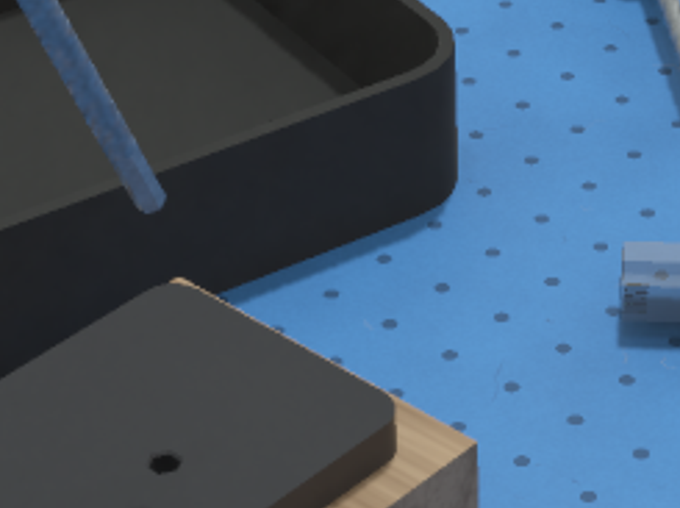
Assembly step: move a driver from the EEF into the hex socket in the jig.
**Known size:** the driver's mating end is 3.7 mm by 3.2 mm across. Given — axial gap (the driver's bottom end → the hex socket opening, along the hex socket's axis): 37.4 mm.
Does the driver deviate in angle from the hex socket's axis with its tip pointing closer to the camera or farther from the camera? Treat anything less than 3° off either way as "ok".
farther

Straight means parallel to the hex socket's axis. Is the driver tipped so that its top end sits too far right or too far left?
left

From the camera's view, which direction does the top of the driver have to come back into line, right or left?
Right

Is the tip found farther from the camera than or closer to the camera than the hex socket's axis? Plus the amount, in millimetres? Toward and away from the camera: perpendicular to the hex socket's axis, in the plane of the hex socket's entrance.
farther, 2.0 mm

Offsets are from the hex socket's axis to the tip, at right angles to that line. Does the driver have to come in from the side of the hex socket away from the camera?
Yes

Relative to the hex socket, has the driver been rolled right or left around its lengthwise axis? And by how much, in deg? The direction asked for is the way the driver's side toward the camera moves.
Can't tell exactly from this view: somewhere between 21.0° left and 14.0° right. I'd look again from closer, or from another side.

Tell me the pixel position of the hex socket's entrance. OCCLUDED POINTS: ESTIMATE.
[164, 462]

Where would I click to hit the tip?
[151, 202]

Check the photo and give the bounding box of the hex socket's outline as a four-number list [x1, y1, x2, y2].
[149, 452, 179, 471]

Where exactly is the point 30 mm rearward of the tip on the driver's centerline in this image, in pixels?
[54, 30]

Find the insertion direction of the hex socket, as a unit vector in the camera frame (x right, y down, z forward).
[0.00, 0.78, 0.62]

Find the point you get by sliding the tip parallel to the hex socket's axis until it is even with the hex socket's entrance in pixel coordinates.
[180, 450]
